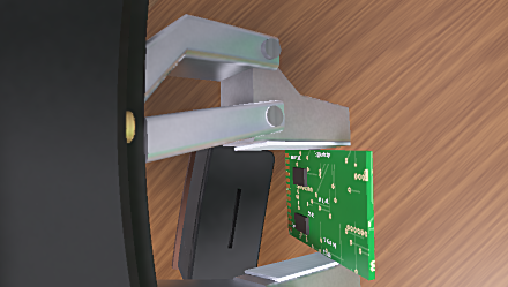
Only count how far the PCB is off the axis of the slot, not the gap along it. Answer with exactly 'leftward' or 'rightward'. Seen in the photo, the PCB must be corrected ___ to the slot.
leftward

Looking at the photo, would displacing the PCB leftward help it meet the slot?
Yes

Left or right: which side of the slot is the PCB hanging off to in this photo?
right

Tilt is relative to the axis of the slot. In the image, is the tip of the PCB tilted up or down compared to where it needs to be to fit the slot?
up

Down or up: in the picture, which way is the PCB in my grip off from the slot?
up

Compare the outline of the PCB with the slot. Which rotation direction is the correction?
Clockwise

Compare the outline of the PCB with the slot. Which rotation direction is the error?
Counterclockwise

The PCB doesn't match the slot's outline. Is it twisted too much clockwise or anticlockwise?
anticlockwise
